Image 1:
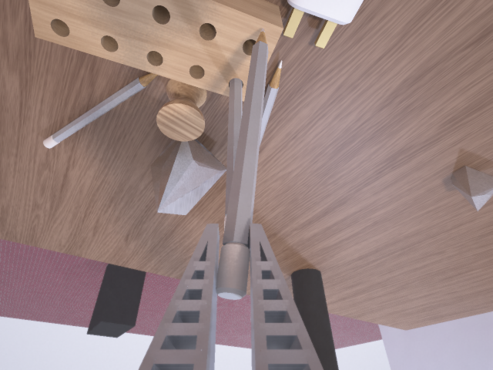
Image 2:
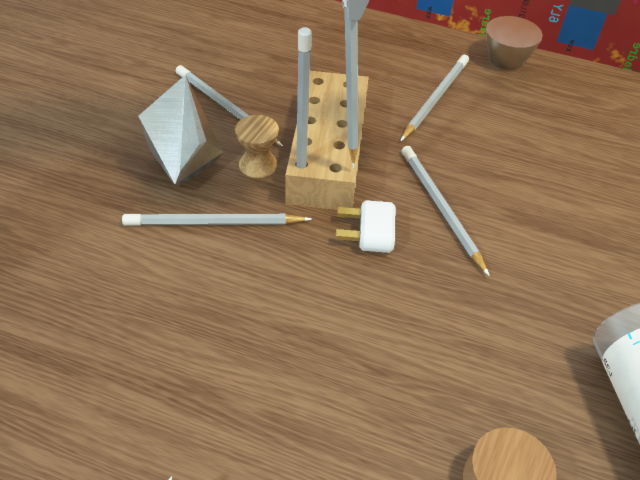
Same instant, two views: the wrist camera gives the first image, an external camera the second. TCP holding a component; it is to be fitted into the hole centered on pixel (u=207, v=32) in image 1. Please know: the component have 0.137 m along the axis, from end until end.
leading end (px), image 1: (263, 29)
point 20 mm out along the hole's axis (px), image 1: (205, 49)
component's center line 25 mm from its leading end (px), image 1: (259, 55)
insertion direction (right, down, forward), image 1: [0.00, -0.78, 0.63]
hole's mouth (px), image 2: (339, 145)
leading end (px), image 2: (353, 167)
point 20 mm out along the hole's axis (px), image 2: (340, 124)
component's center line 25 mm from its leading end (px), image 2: (353, 139)
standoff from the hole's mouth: 4.0 mm
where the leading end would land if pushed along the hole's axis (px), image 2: (353, 171)
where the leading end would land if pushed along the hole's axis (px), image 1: (262, 25)
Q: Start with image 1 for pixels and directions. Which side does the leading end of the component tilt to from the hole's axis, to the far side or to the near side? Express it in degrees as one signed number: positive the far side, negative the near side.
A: -4
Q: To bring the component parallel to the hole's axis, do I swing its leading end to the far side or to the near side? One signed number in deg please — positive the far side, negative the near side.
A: 4
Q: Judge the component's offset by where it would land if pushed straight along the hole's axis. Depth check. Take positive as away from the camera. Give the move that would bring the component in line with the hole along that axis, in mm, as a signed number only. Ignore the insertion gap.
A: +4.2
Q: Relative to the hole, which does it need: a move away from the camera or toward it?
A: away
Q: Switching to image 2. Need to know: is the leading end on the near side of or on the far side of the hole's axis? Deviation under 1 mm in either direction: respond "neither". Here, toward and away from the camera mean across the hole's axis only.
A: near side
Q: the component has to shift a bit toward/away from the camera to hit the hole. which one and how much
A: away, 27.4 mm
